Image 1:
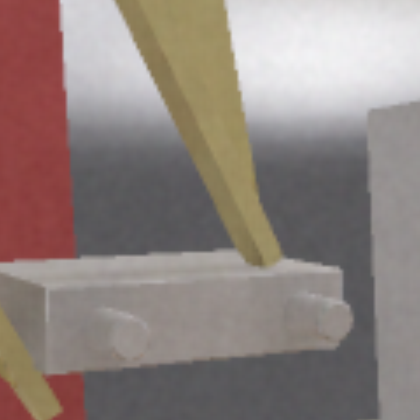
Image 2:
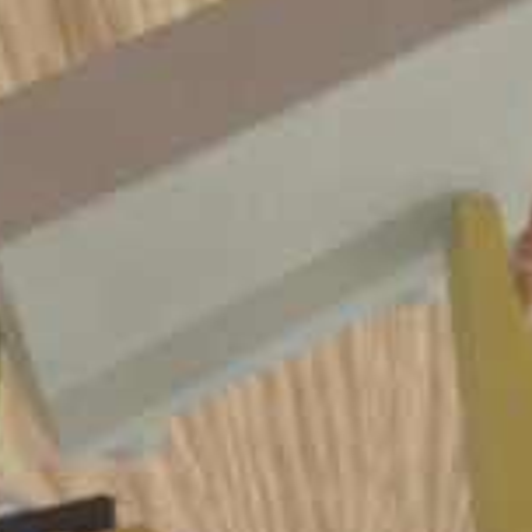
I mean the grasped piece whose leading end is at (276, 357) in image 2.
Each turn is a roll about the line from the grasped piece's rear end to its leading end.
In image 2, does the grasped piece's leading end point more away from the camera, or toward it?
Away

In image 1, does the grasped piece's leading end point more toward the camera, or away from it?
Toward

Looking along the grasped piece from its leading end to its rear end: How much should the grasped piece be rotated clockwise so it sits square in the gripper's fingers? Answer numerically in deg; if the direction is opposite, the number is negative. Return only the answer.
-30

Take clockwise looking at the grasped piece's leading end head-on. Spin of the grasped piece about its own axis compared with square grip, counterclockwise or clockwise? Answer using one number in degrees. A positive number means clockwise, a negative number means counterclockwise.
30

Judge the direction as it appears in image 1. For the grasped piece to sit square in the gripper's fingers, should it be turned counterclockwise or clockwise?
Counterclockwise

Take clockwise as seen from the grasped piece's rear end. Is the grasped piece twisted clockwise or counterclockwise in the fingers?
Counterclockwise
